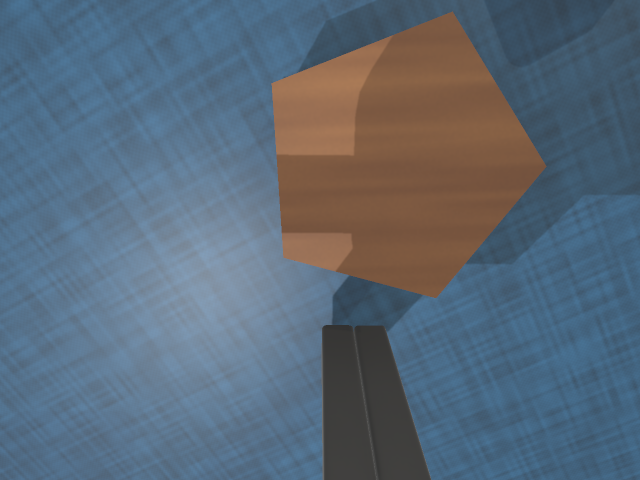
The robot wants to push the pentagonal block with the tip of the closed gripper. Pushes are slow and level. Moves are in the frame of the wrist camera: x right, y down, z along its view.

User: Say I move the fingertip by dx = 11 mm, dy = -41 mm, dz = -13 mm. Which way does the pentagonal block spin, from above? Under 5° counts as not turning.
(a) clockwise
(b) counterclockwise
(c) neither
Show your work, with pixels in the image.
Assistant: The push goes from (353, 344) to (399, 195).
In the image, it goes mostly up.
The center of mass is at (383, 161). Projected to the push's height, it's at (379, 158).
The push's line passes right of the center of mass.
Pushing up, right of the center of mass, turns it counterclockwise.
Answer: b
